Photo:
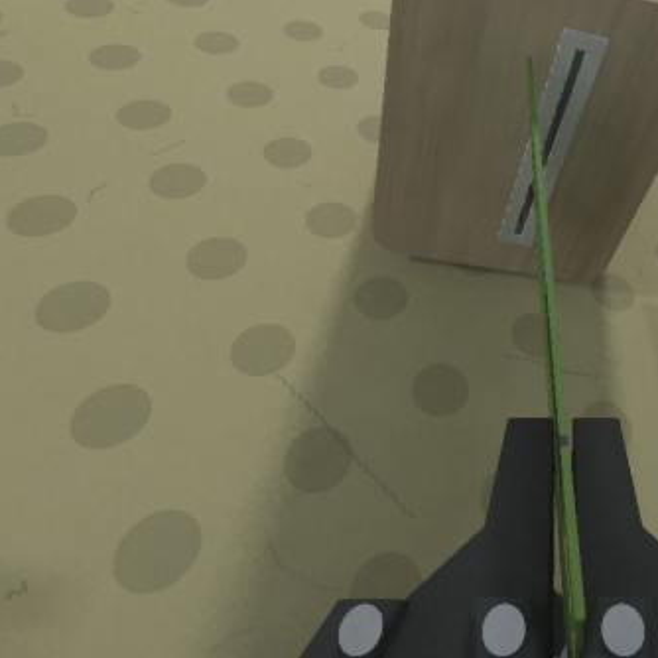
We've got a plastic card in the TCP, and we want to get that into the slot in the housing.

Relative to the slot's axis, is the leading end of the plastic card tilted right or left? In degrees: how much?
Left, 3.9 deg
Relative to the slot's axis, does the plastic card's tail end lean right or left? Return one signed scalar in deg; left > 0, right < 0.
-3.9
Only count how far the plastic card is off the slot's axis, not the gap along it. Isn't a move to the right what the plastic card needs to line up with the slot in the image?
Yes
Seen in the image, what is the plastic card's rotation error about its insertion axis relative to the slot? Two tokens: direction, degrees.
anticlockwise 15.7
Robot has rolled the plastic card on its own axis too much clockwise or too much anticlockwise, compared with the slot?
anticlockwise
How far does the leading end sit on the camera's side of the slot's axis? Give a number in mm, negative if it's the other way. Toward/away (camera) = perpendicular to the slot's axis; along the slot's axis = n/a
+0.5
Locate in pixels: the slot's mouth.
(545, 156)
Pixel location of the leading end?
(534, 164)
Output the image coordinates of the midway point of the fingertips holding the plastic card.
(563, 439)
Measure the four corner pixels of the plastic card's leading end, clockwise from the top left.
(527, 62), (531, 62), (539, 241), (535, 241)
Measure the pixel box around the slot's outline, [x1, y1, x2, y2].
[514, 52, 585, 234]
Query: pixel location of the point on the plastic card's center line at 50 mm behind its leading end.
(552, 379)
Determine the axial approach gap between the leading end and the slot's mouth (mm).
3.2 mm
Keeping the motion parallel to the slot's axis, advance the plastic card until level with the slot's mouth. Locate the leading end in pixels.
(534, 154)
